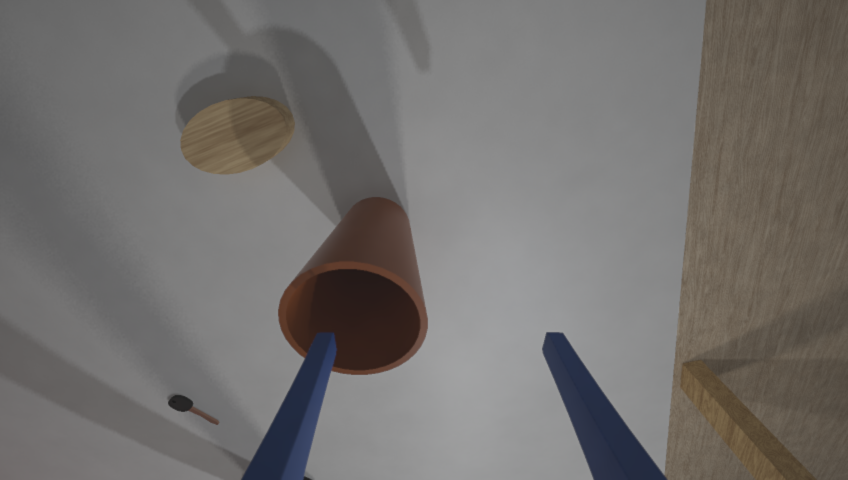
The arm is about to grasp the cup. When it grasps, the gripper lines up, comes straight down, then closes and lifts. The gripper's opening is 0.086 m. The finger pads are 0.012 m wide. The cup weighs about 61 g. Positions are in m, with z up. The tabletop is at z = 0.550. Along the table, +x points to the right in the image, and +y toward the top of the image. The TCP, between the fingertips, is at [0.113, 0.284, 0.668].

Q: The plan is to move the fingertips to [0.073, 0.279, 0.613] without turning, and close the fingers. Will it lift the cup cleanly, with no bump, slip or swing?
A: Yes.

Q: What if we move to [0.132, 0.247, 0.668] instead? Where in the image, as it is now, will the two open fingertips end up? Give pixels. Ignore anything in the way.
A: [387, 399] and [571, 398]
